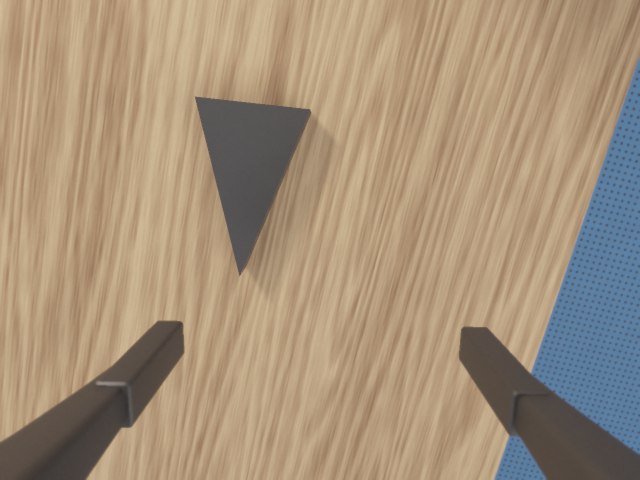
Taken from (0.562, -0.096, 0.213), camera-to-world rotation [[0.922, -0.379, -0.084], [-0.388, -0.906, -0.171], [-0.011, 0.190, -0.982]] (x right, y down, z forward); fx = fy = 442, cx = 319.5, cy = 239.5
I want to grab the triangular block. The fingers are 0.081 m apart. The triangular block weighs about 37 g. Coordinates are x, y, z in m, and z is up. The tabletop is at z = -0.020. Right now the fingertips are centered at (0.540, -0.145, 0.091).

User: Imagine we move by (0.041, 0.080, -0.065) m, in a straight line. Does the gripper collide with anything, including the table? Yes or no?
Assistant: No

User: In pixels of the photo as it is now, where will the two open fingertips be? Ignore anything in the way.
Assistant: (239, 62) and (442, 65)
